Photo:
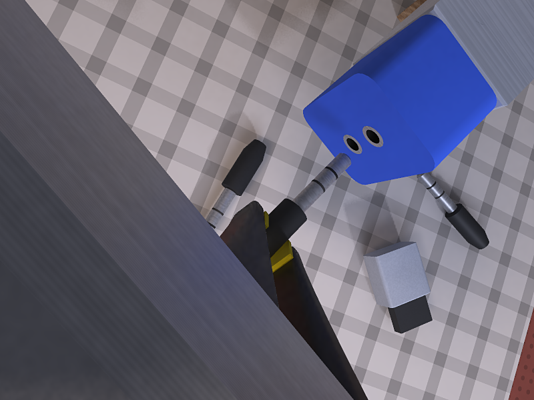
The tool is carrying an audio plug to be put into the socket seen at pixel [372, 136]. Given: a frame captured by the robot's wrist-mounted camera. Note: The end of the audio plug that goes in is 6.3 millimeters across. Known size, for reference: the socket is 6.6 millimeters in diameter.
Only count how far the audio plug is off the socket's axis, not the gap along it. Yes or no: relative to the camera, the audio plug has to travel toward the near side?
Yes
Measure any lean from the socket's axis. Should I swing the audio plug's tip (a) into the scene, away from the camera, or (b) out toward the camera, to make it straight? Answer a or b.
b
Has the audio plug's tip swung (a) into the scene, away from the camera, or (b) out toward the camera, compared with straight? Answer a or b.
a
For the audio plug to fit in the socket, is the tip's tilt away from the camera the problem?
Yes
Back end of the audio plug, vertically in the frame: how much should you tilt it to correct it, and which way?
2.3°, up
